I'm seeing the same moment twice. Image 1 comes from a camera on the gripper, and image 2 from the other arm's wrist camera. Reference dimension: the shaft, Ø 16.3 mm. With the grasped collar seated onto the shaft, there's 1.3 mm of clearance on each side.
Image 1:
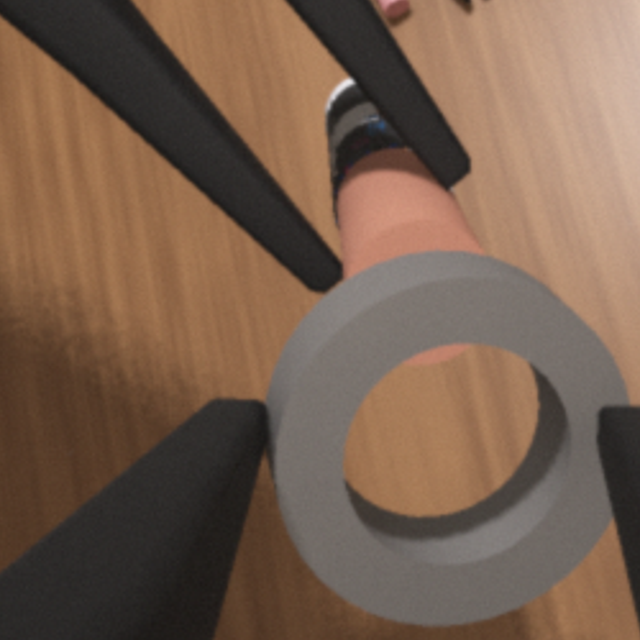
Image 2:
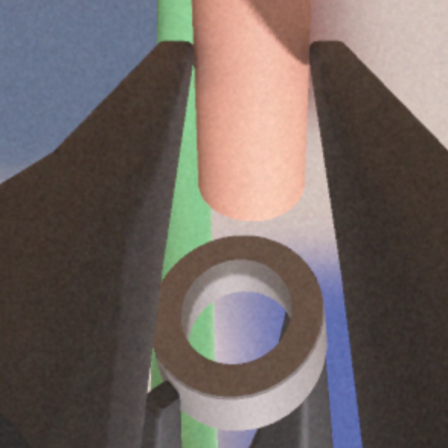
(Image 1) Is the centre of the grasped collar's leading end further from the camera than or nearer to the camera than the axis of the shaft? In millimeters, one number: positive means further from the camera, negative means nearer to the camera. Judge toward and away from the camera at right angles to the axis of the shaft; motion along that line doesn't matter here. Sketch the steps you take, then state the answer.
Image 1: leading end at (434, 415), shaft at (420, 293)
Image 2: leading end at (236, 308), shaft at (251, 179)
Let g be the gap along the axis, d the offset away from image 1's camera, and s the offset to the right in image 1
s ≈ -1.8 mm
In image 1 it looks 10.5 mm out along the axis: 0.28 g + 0.96 d + 0.02 s = 10.5
In image 2 it looks 20.8 mm out along the axis: 0.72 g - 0.63 d - 0.3 s = 20.8
Solving: g = 30.1 mm, d = 2.2 mm
Answer: 2.2
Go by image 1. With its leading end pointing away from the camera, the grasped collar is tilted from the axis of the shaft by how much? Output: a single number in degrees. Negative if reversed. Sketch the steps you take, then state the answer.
Leading end at (434, 415)
10 mm back along its center line: (461, 459)
If it were straight, that would be at (445, 459)
The difference has a component of 4.5 px further from the camera
At about 11.68 px/mm, that's 4.5 / 11.68 = 0.4 mm
Its back end leans asin(0.4 / 10) = 2° that way, so its leading end points nearer to the camera
Answer: -2
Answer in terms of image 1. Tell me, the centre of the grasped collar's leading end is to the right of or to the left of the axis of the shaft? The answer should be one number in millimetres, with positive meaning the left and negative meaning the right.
1.8
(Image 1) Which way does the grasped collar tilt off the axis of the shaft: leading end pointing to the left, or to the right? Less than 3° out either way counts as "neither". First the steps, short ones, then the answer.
Leading end at (434, 415)
10 mm back along its center line: (461, 459)
If it were straight, that would be at (445, 459)
The difference has a component of 15.5 px to the right
At about 12.48 px/mm, that's 15.5 / 12.48 = 1.2 mm
Its back end leans asin(1.2 / 10) = 7° that way, so its leading end points to the left
Answer: left
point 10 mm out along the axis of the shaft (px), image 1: (428, 320)
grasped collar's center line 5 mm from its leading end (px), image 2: (239, 326)
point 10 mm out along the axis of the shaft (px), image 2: (251, 227)
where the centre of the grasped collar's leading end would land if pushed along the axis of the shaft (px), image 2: (234, 174)
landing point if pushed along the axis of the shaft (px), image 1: (409, 316)
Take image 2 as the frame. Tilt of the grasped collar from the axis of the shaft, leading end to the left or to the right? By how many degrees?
6° left
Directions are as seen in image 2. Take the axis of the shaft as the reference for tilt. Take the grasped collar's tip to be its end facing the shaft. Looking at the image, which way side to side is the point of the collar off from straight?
Left
